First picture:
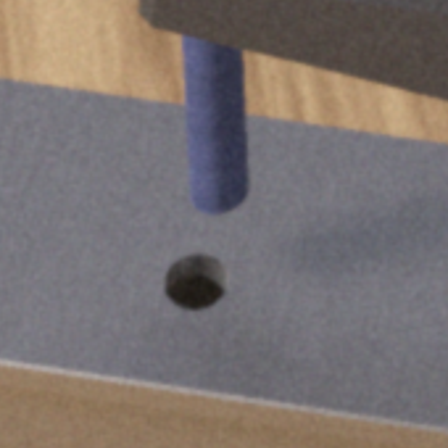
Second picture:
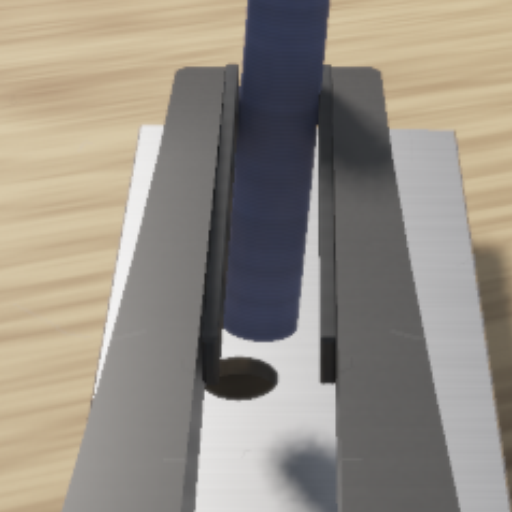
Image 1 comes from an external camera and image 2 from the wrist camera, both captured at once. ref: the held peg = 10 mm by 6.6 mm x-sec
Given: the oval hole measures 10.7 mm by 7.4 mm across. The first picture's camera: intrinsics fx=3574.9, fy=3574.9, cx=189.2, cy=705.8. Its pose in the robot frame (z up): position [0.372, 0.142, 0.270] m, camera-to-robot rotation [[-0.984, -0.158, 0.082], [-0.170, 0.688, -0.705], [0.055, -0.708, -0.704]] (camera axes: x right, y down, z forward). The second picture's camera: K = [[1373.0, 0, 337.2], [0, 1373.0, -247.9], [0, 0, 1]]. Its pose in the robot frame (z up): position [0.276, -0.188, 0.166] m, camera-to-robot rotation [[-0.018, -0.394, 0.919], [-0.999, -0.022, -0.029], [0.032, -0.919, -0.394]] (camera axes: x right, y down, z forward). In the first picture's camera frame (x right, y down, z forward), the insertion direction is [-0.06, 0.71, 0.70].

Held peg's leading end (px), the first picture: [219, 191]
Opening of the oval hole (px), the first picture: [196, 281]
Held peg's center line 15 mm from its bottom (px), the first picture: [214, 75]
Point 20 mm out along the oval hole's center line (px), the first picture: [206, 139]
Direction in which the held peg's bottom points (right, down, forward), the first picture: [0.04, 0.76, 0.65]
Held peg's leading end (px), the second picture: [259, 324]
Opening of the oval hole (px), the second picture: [239, 378]
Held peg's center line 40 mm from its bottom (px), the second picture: [284, 51]
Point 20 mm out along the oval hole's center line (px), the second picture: [239, 263]
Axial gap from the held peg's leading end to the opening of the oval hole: 0.0112 m
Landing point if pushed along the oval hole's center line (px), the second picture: [258, 387]
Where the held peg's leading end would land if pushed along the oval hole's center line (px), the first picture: [213, 269]
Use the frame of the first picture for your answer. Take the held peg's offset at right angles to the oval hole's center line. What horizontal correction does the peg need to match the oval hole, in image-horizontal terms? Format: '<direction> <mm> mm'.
left 1.9 mm
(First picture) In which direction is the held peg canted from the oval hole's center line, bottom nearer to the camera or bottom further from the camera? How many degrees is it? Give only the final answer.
Nearer, 4.3°
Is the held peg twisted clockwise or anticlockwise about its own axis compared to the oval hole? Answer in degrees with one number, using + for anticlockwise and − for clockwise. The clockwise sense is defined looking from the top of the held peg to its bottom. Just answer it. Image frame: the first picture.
0.0
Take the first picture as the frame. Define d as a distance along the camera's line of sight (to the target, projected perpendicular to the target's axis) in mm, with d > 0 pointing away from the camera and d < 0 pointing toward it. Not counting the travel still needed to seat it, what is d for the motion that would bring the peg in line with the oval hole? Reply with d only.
-2.5
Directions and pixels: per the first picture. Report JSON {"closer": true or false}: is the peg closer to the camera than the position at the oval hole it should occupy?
{"closer": false}
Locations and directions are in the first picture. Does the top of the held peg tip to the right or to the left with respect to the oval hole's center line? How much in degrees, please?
Left, 5.8°
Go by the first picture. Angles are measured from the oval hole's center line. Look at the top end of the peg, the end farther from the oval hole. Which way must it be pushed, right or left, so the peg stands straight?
Right
